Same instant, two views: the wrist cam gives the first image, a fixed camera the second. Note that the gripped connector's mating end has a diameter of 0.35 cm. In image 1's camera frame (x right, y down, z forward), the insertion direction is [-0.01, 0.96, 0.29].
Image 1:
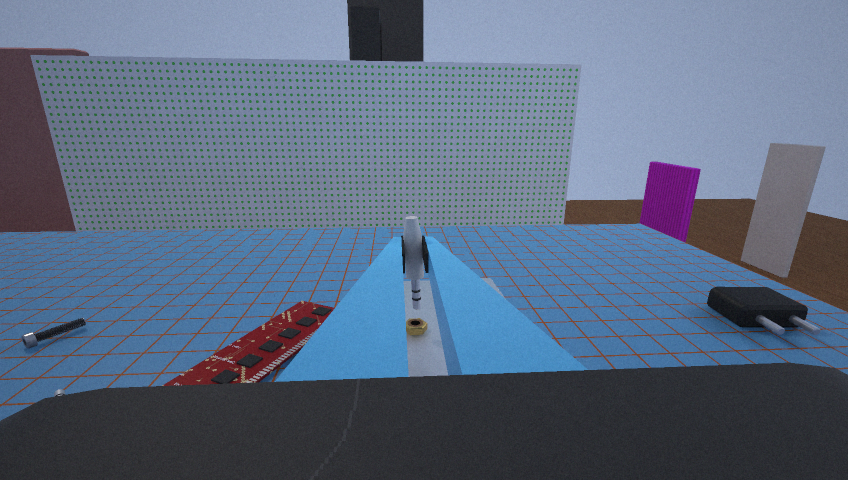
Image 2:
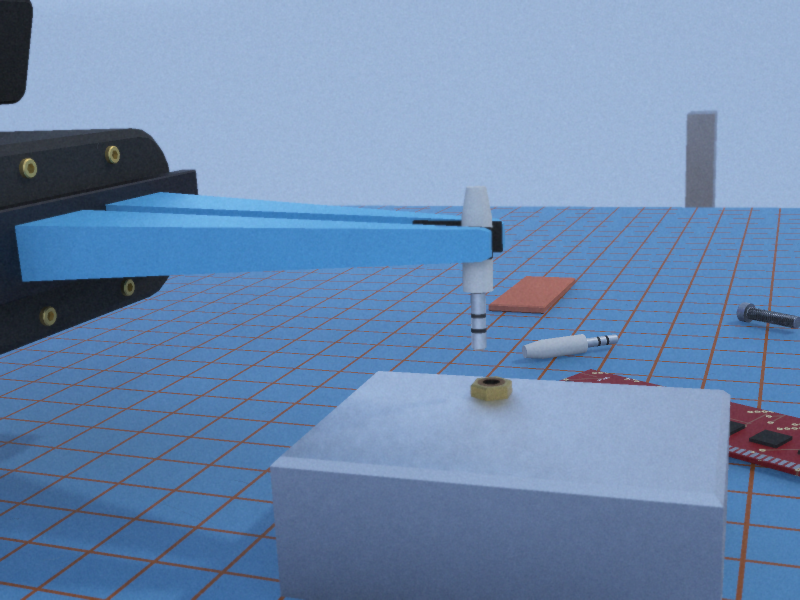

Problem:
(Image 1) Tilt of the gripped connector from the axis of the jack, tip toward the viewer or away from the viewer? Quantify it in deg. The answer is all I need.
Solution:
away, 1 degree

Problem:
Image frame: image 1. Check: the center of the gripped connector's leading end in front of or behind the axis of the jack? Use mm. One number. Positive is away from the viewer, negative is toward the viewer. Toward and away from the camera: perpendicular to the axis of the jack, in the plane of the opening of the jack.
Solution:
-3

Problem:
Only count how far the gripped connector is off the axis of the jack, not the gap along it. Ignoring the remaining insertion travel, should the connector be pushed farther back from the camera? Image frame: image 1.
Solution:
Yes.
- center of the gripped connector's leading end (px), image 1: [417, 308]
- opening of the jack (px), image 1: [415, 323]
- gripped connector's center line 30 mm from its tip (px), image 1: [412, 237]
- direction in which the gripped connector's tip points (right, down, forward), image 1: [0.05, 0.95, 0.30]
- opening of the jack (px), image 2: [491, 382]
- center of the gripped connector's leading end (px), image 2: [479, 349]
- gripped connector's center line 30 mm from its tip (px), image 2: [476, 221]
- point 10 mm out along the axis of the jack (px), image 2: [490, 341]
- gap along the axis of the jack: 8 mm
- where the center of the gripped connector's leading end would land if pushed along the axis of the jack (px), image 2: [480, 382]
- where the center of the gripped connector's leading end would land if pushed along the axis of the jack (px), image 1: [417, 326]

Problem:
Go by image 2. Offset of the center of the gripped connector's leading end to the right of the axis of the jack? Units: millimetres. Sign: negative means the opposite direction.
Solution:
-3

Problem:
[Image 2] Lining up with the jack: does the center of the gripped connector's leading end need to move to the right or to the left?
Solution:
right
